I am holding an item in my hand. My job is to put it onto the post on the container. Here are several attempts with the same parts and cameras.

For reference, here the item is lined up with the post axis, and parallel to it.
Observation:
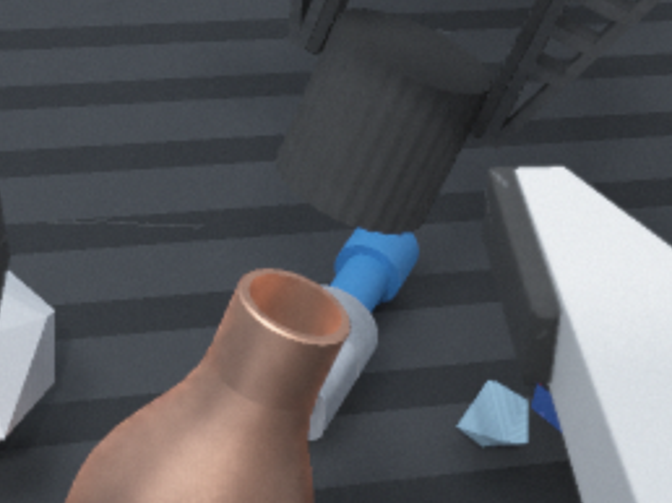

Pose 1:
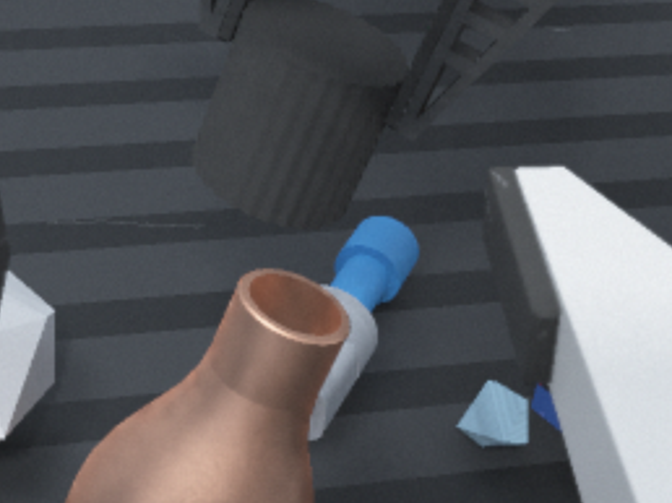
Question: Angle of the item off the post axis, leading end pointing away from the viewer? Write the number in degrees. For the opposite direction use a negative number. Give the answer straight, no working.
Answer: 4
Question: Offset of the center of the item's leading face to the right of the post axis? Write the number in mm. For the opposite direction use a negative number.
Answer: -12
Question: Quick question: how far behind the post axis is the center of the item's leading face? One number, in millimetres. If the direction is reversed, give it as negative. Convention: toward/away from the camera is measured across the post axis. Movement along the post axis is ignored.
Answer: -7
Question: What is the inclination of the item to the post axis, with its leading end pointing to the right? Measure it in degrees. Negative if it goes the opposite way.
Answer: 1
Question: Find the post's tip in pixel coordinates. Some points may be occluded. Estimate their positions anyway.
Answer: (295,304)
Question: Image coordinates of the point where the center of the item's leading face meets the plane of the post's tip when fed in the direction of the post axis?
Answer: (220,291)
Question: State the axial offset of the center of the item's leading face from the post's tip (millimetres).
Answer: 23 mm

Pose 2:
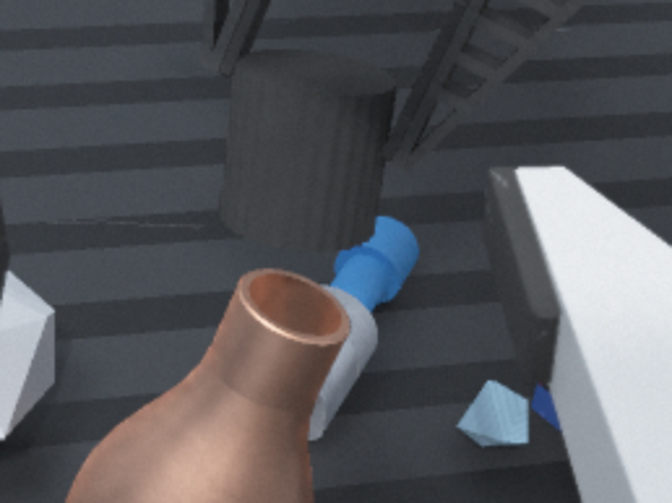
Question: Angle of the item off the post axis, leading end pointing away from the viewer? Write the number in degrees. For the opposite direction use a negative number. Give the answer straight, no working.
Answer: -4
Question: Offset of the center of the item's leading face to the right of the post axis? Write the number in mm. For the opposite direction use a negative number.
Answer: -6
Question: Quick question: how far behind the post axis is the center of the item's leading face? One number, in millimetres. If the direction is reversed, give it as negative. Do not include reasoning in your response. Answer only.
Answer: 1
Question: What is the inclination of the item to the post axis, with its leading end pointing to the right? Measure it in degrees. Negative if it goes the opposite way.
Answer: 16
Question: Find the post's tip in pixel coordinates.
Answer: (295,304)
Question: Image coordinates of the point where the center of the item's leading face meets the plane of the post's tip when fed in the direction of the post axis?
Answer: (266,287)
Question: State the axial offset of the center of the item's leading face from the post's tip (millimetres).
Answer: 14 mm

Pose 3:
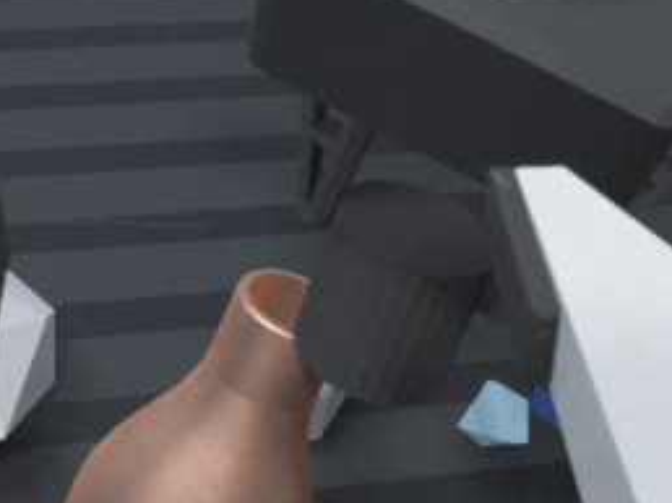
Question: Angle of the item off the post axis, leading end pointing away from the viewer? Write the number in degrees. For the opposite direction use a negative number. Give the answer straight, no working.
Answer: 5
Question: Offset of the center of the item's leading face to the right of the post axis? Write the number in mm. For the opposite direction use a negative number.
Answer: 15
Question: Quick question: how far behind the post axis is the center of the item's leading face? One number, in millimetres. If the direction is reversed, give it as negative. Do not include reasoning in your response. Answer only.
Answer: -7
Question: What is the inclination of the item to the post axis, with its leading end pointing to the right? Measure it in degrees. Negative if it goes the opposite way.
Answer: 5
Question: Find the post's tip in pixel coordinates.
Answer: (295,304)
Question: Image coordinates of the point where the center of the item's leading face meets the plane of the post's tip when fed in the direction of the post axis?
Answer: (364,360)
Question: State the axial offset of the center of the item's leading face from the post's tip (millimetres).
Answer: 2 mm

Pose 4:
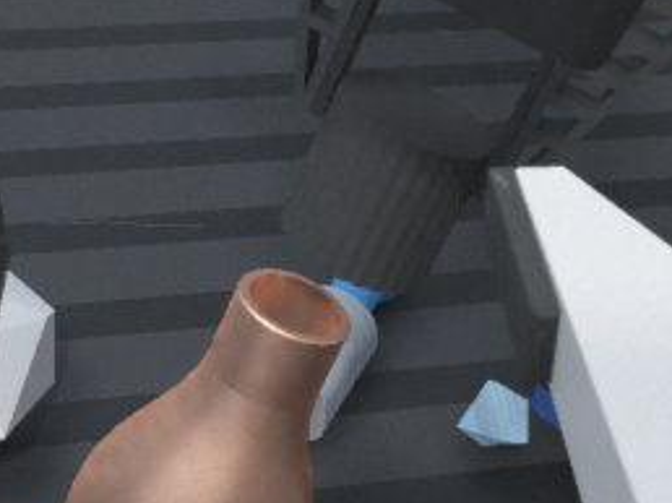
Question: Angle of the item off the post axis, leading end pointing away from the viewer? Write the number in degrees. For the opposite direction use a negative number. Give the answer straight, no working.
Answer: 0
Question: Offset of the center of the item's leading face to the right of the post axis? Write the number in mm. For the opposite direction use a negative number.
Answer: 4
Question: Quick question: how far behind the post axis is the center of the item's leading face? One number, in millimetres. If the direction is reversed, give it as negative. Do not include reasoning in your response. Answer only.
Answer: 0
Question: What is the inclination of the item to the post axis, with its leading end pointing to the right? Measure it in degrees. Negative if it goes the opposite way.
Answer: 0
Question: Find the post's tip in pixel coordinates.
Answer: (295,304)
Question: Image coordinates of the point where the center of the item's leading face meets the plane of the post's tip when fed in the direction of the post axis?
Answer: (318,316)
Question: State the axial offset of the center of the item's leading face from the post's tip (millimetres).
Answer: 15 mm

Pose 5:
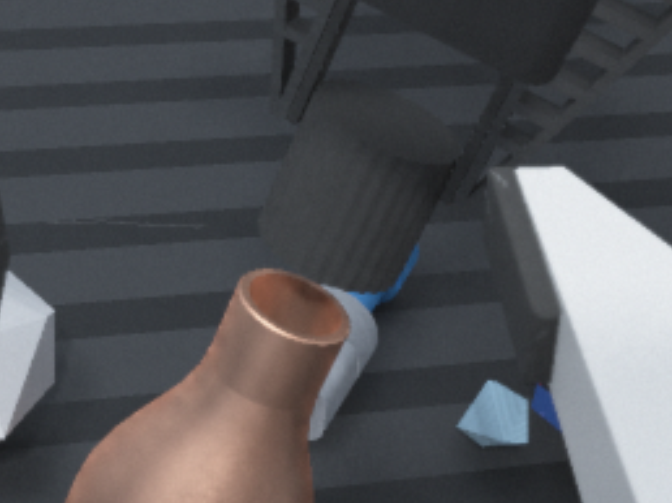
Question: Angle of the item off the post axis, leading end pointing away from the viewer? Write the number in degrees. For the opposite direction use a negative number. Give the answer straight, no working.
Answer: 0
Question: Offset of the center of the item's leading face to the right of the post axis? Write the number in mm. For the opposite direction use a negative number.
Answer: 1
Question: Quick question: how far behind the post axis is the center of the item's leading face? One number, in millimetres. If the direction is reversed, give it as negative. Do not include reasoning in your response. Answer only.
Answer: 6
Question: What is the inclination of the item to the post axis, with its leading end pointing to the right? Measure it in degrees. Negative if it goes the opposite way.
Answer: 0
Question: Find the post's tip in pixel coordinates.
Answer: (295,304)
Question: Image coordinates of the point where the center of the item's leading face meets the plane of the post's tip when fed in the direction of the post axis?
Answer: (308,290)
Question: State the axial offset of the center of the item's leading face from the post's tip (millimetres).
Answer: 9 mm

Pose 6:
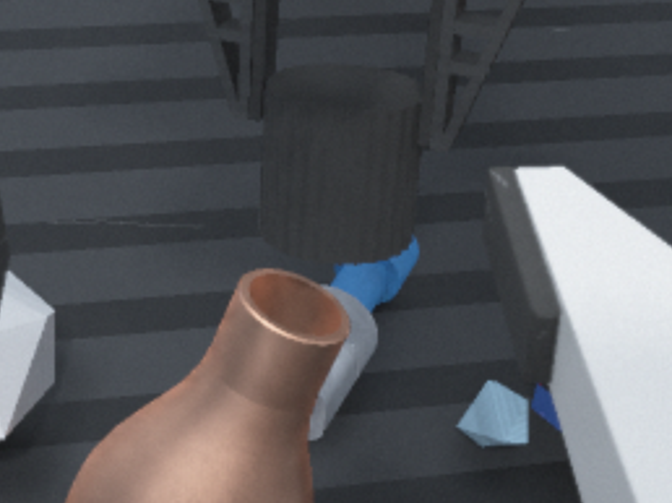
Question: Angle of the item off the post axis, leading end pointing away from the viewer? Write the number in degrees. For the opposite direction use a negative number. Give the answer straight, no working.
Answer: -1
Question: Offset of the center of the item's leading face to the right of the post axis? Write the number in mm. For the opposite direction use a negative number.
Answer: 1
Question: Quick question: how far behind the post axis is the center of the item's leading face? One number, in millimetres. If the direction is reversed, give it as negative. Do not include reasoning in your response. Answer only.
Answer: 5
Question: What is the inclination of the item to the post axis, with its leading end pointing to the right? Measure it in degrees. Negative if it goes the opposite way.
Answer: 19
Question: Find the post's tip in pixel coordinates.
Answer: (295,304)
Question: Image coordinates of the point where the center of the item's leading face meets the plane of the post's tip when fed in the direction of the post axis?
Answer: (306,293)
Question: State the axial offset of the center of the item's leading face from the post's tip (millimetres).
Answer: 13 mm

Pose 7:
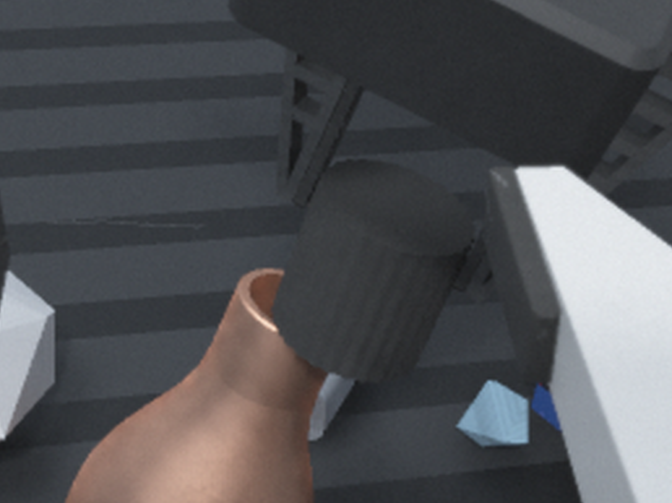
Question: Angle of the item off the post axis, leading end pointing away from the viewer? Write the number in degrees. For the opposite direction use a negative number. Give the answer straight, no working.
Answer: 5
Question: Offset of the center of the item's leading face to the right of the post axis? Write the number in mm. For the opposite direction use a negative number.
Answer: 10
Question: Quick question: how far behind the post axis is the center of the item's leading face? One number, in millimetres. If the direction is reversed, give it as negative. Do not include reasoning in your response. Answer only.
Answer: -4
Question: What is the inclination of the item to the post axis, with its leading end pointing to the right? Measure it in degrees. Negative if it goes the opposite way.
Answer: 3
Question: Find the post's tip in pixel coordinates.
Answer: (295,304)
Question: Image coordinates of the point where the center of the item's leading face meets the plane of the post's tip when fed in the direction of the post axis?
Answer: (341,339)
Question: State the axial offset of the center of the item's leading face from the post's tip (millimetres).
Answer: 2 mm
